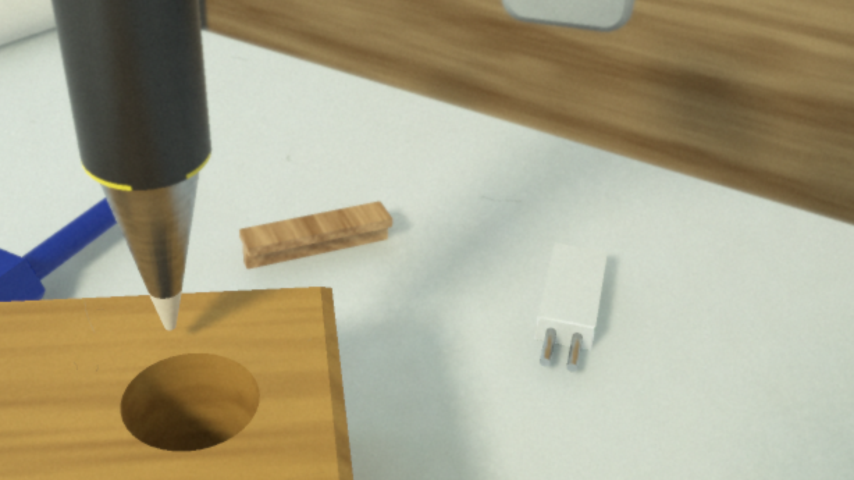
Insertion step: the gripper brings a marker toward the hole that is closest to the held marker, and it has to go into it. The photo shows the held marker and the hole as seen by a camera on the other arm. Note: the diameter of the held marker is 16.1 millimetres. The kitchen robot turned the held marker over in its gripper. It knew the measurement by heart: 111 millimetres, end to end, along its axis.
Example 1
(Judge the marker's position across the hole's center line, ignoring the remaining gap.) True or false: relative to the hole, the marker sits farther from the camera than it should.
True
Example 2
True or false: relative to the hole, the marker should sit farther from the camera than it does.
False
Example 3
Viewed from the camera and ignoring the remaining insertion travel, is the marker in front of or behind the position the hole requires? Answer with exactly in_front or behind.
behind
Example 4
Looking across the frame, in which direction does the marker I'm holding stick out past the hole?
To the left.
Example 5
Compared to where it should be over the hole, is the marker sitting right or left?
left
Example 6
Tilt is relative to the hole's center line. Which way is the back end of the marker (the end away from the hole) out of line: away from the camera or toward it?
Toward it
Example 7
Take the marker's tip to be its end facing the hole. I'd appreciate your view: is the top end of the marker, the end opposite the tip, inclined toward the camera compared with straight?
Yes
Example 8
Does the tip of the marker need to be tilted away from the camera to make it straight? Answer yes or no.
no
